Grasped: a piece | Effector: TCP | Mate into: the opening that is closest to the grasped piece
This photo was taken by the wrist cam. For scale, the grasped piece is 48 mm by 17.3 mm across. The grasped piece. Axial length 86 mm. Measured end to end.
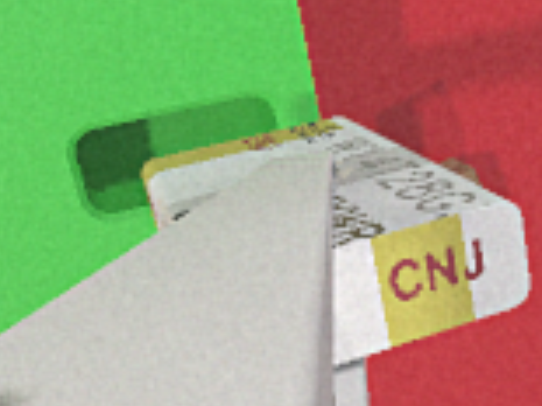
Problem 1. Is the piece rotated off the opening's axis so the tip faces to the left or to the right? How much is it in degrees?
0 deg
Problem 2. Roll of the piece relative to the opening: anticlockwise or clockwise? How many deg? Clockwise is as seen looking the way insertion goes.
0 deg
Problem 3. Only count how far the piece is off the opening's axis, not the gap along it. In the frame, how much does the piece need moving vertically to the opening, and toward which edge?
4.5 mm, toward the bottom edge
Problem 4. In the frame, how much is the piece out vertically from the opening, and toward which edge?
4.5 mm, toward the top edge
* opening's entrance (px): (184, 155)
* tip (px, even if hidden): (255, 173)
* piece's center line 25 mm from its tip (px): (281, 198)
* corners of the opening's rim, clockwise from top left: (68, 135), (271, 92), (289, 172), (94, 220)
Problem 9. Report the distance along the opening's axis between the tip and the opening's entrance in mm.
Unclear when looking along the axis: probably 31 to 58 mm. A look from the side would settle it.
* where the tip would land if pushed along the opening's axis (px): (218, 136)
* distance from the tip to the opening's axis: 10.5 mm
